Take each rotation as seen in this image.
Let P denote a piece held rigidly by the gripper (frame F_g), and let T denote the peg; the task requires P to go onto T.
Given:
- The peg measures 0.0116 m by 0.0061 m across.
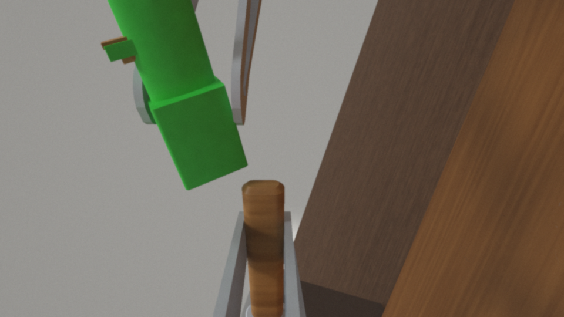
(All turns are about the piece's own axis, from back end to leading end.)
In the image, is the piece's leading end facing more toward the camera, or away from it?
away

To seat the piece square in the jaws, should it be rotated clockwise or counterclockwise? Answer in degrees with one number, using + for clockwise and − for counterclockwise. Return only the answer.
24
